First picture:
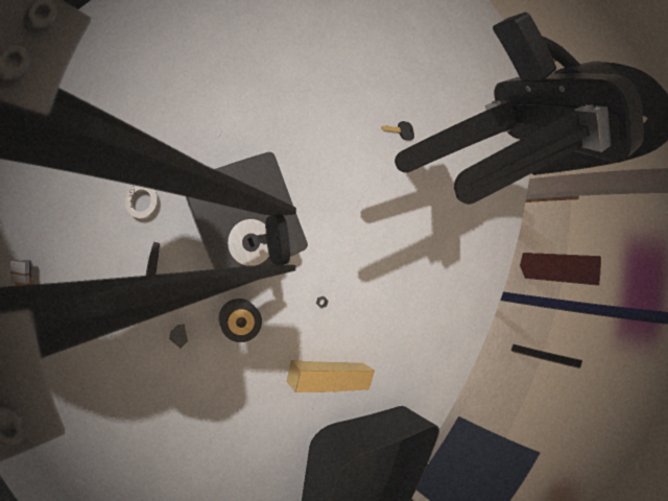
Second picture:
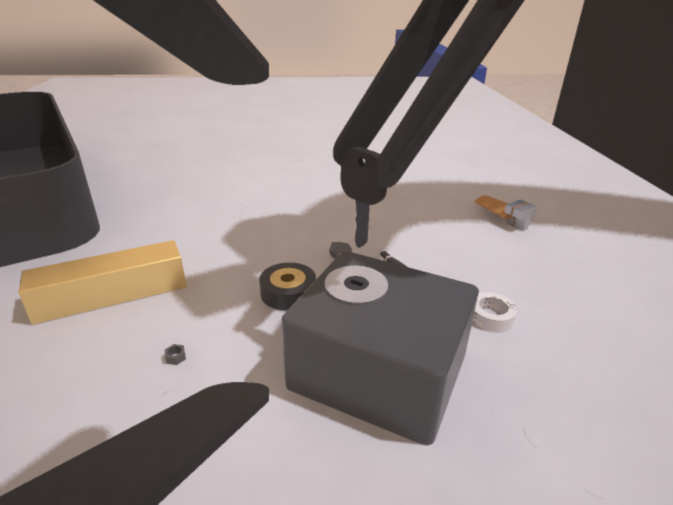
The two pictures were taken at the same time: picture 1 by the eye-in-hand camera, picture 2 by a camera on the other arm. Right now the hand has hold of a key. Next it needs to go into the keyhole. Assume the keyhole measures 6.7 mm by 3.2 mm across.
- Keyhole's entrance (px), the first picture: [251, 242]
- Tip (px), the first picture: [259, 240]
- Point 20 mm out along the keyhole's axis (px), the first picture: [258, 242]
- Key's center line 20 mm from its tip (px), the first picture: [268, 239]
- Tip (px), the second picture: [359, 246]
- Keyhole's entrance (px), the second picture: [356, 283]
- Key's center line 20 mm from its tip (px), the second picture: [361, 206]
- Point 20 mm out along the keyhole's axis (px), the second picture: [358, 247]
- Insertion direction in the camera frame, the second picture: [-0.02, 0.85, 0.52]
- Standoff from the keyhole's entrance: 21.5 mm
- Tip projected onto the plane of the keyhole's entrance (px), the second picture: [358, 284]
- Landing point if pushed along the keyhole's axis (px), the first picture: [251, 240]
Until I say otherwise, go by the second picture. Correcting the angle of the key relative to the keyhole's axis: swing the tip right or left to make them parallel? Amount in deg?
0°
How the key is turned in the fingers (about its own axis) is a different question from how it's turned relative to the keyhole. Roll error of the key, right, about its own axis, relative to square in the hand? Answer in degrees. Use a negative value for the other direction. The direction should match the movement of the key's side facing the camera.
8
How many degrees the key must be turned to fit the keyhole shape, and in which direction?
16° counterclockwise
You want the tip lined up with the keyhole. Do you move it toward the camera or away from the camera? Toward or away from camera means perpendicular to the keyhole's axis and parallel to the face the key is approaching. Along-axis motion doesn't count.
Away
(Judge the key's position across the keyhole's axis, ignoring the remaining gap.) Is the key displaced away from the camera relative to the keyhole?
No
